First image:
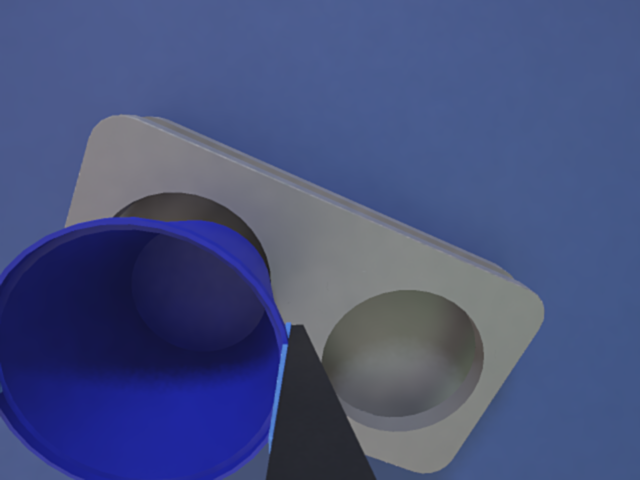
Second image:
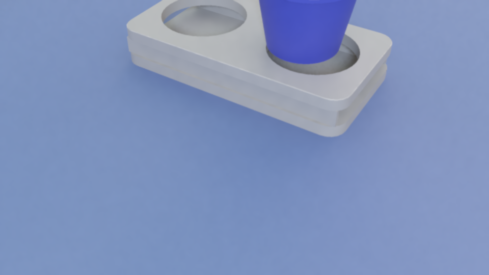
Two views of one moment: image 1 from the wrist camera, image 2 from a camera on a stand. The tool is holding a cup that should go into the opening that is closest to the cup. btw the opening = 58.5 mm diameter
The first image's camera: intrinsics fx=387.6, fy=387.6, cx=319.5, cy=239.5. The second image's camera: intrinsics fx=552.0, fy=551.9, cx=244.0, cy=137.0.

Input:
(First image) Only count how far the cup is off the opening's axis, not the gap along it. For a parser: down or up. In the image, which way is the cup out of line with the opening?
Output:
down
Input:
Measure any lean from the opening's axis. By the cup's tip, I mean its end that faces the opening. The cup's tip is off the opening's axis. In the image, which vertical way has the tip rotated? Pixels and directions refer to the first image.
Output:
Down
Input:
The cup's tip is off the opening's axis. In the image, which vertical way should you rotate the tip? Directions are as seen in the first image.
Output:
Up
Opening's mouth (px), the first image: (182, 279)
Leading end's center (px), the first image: (200, 289)
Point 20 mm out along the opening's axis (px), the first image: (159, 306)
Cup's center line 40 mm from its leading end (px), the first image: (151, 352)
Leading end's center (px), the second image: (302, 42)
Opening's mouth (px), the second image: (312, 48)
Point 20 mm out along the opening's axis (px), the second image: (315, 19)
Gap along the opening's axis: 2.4 mm
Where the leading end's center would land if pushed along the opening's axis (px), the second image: (302, 45)
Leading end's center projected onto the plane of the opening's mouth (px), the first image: (202, 286)
